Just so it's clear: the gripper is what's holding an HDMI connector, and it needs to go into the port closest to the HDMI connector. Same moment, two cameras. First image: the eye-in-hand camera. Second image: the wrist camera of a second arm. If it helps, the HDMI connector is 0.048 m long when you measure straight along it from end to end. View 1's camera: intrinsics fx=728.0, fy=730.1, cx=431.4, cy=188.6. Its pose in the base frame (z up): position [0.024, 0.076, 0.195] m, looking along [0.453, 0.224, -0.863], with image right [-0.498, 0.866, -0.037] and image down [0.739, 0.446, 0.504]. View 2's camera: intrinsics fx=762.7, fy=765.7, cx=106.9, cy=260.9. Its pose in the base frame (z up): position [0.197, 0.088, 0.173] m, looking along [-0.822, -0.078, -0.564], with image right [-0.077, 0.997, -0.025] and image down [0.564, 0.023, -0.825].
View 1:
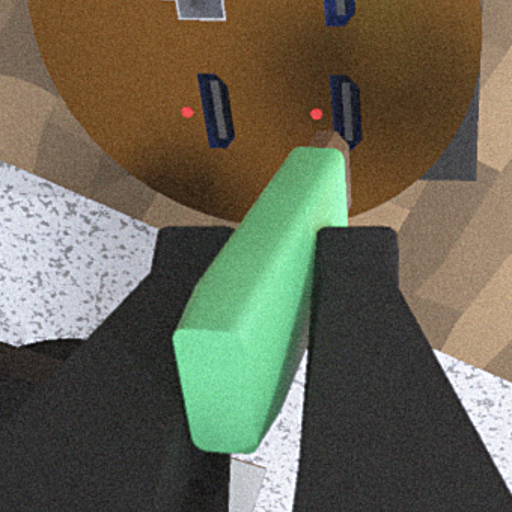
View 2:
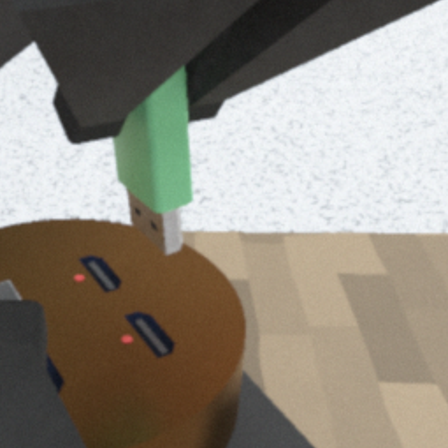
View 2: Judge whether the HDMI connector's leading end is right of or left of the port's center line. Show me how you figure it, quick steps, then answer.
Tip at (158,235), port at (151,332)
Gap along the axis ≈ 22.2 mm
Pushed straight in, it lands at (157,329)
Its miss has a component of 5.8 px right
Scale that way ≈ 5.04 px/mm
Offset = 5.8 / 5.04 = 1.2 mm
Final answer: Right
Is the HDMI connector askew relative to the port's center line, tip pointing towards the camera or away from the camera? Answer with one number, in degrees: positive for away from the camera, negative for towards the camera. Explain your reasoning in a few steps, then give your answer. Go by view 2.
If it were straight, the HDMI connector would be seen about 58° from end-on
It's seen about 59° from end-on
Its back end leans 59 - 58 = 1° away from the camera, so its tip points towards the camera
Final answer: -1
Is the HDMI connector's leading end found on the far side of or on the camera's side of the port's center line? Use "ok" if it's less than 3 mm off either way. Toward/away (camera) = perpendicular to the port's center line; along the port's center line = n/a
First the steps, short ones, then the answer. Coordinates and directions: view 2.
View 2: tip at (158,235), port at (151,332)
View 1: tip at (335,173), port at (346,113)
Let g be the gap along the axis, d the offset away from view 2's camera, and s the offset to the right in view 2
s ≈ 1.1 mm
In view 2 it looks 17.7 mm out along the axis: 0.77 g + 0.64 d = 17.7
In view 1 it looks 9.0 mm out along the axis: 0.44 g - 0.89 d + 0.14 s = 9.0
Solving: g = 22.1 mm, d = 1.0 mm
Final answer: ok
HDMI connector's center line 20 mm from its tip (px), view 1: (299,240)
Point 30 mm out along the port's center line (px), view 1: (317,201)
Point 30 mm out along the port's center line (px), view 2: (152,200)
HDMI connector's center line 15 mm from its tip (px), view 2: (151,160)
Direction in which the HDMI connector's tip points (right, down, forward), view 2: [0.12, 0.83, 0.54]
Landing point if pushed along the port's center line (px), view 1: (354,112)
